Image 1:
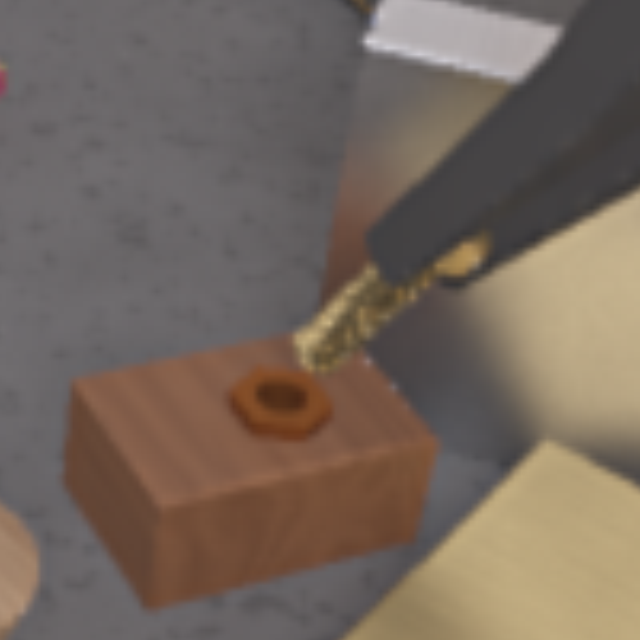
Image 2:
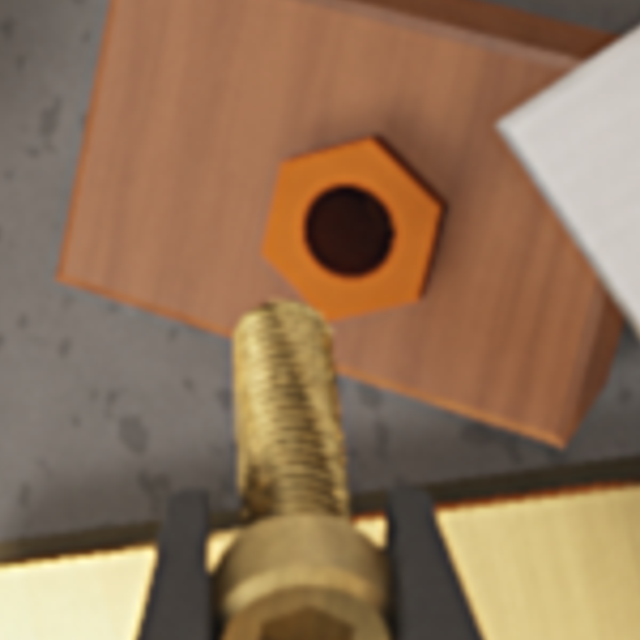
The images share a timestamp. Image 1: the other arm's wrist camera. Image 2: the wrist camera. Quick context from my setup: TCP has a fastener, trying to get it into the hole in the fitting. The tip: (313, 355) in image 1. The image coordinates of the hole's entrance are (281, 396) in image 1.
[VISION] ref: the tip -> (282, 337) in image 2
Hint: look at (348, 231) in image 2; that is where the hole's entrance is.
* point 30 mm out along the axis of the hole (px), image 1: (309, 236)
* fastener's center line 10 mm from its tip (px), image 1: (356, 315)
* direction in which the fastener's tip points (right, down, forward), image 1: [-0.57, 0.53, 0.63]
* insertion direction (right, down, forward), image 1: [-0.08, 0.73, 0.68]
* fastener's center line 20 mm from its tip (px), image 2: (295, 505)
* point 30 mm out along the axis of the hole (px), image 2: (225, 309)
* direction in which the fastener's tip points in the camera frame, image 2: [0.00, -0.53, 0.85]
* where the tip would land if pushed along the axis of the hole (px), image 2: (330, 302)
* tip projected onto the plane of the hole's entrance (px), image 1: (301, 421)
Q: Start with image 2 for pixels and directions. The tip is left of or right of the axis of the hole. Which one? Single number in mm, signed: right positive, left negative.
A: -1.5
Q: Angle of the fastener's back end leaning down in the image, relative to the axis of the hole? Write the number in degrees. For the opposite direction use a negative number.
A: 22.2
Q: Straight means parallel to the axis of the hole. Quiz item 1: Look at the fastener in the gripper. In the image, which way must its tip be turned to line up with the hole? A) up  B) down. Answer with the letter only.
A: B
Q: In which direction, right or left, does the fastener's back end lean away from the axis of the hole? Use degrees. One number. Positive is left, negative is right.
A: -20.1
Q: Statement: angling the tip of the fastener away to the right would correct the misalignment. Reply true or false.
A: true
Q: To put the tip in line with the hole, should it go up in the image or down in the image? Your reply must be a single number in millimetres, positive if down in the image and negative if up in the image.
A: -6.4
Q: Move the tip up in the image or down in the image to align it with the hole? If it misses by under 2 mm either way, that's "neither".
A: up
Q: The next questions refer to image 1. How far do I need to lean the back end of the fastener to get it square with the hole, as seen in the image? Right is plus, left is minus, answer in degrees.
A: -30.7°
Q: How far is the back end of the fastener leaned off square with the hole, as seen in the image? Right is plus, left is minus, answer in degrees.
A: 30.7°
